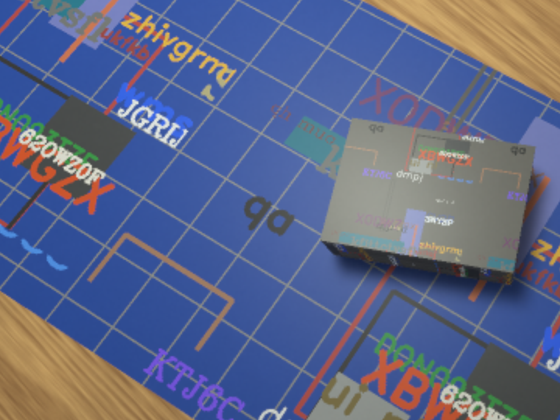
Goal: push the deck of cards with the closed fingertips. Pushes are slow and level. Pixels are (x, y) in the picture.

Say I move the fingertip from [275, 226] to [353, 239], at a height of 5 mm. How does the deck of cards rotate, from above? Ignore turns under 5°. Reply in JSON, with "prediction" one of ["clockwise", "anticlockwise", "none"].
{"prediction": "anticlockwise"}
